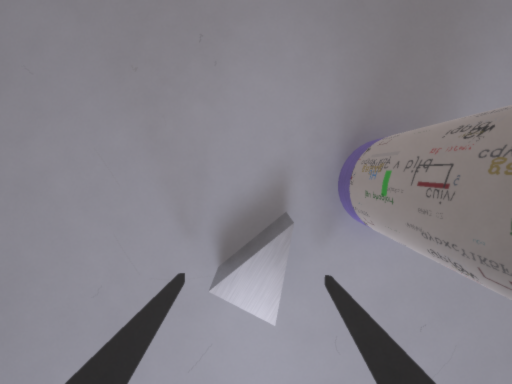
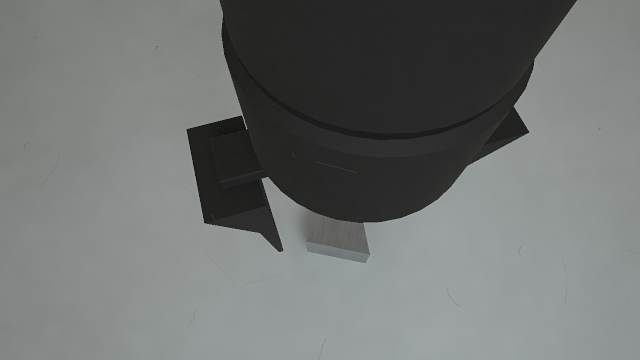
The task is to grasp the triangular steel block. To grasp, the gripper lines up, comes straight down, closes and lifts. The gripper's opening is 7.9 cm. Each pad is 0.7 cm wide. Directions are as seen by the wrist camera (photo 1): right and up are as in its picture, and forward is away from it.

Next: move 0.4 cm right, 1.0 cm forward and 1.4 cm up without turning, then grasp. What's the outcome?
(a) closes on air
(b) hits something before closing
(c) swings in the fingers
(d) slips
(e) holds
e
